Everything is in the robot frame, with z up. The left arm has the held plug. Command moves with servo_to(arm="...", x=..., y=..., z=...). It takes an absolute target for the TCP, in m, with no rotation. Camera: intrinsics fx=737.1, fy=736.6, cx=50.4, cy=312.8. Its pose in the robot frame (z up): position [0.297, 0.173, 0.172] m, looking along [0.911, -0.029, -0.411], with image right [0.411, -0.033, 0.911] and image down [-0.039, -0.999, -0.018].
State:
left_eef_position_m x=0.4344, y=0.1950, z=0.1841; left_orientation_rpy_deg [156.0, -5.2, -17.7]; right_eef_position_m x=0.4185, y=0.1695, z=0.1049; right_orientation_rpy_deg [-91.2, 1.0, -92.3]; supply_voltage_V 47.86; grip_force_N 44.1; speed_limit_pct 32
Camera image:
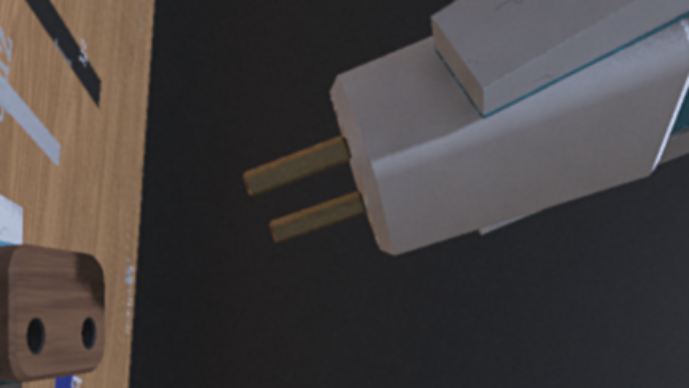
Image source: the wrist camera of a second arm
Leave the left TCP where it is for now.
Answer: servo_to(arm="left", x=0.4344, y=0.1950, z=0.1841)
